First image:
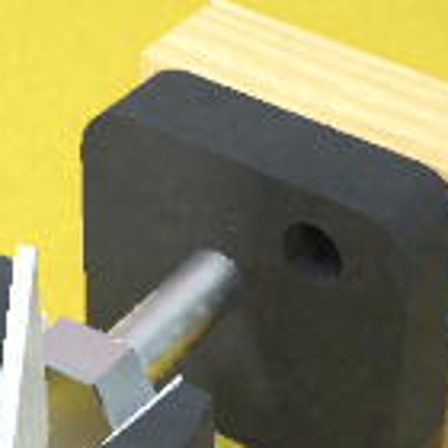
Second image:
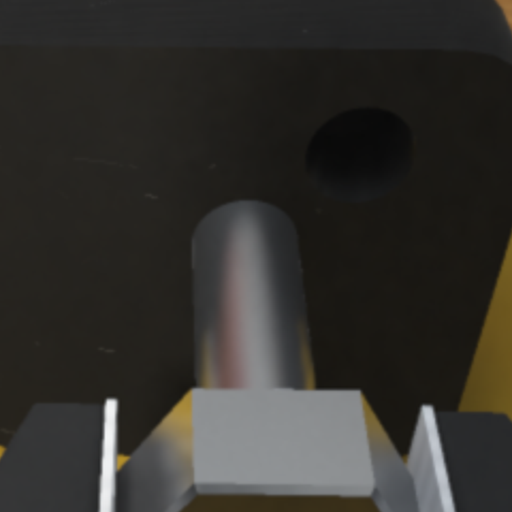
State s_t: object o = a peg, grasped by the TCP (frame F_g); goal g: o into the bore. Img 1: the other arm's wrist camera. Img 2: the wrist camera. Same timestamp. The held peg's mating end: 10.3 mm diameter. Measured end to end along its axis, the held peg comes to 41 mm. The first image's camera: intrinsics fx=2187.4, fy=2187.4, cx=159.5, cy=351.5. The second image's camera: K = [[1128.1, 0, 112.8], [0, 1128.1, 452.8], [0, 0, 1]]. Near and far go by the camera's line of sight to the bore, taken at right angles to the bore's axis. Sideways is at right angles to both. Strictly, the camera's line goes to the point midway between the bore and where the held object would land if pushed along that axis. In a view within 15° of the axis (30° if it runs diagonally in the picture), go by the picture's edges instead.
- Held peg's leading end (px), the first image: (223, 273)
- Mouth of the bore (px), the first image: (311, 254)
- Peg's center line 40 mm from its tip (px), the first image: (64, 420)
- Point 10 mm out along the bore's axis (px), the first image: (274, 287)
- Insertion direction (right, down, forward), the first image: [0.59, -0.51, 0.62]
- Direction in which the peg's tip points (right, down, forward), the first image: [0.58, -0.54, 0.60]
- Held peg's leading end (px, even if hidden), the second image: (243, 233)
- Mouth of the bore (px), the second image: (360, 156)
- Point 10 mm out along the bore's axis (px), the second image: (371, 216)
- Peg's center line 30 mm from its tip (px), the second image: (261, 467)
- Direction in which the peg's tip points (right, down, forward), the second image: [0.03, -0.76, 0.65]
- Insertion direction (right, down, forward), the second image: [0.04, -0.73, 0.68]
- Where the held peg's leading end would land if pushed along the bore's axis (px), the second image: (241, 193)
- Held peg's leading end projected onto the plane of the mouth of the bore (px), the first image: (248, 252)

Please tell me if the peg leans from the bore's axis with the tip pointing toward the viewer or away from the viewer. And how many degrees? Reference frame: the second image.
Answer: Toward, 2.4 degrees

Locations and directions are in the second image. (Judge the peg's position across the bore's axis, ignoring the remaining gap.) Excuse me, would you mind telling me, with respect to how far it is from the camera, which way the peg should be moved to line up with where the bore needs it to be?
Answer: Nearer the camera

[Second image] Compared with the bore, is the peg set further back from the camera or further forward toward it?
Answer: Further back
